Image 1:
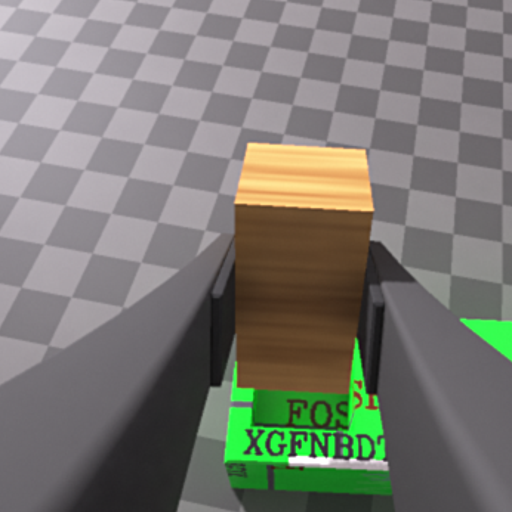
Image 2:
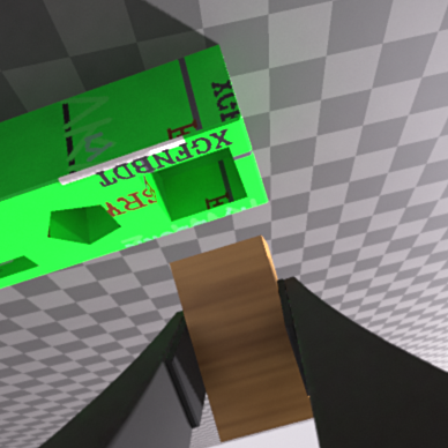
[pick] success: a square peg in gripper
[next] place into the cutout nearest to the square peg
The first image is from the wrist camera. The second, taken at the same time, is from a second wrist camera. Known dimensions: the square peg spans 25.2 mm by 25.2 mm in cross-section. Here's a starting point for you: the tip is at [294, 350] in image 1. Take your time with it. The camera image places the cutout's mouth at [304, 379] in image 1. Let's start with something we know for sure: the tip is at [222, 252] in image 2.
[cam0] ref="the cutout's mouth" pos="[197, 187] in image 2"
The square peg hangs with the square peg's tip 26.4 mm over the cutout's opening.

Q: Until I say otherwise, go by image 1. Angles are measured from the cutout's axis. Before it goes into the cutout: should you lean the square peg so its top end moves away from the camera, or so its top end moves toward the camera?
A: toward

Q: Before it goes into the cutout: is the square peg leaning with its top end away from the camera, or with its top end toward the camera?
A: away

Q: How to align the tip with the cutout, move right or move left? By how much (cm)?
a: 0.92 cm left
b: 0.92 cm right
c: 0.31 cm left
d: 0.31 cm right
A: d

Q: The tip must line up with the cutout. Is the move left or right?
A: right

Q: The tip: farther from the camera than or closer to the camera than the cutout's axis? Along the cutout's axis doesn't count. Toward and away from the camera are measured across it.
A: closer

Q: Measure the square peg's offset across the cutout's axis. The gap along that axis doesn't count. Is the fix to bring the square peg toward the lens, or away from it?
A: Away from the lens, 3.4 mm.

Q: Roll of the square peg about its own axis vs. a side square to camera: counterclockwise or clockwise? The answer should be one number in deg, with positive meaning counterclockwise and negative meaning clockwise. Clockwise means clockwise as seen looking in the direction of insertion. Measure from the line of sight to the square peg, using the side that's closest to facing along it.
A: 1

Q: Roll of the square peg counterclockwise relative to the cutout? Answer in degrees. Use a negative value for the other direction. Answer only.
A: 0
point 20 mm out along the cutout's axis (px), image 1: [307, 349]
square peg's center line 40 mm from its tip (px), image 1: [303, 210]
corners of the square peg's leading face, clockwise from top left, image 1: [247, 313], [344, 318], [348, 394], [236, 388]
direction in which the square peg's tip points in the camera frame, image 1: [-0.06, 0.84, 0.54]
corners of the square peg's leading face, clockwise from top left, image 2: [169, 262], [261, 234], [267, 243], [190, 267]
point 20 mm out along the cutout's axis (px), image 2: [210, 241]
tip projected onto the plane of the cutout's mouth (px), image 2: [204, 178]
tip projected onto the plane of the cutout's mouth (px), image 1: [292, 390]

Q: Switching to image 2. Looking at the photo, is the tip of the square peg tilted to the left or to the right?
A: To the left.

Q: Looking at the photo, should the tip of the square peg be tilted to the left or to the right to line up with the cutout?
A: To the right.
